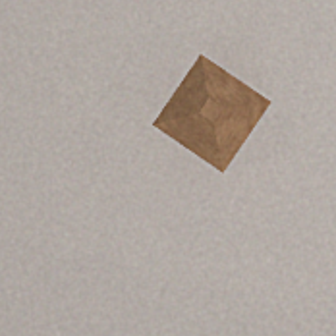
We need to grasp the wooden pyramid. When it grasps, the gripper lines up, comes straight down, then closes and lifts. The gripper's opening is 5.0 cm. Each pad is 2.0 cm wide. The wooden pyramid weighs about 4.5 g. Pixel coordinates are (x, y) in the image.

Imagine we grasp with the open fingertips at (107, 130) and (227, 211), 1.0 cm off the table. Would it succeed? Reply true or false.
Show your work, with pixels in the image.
Way in: clear.
Between the pads: nothing. They close 0.7 cm to the side of it.
Answer: false
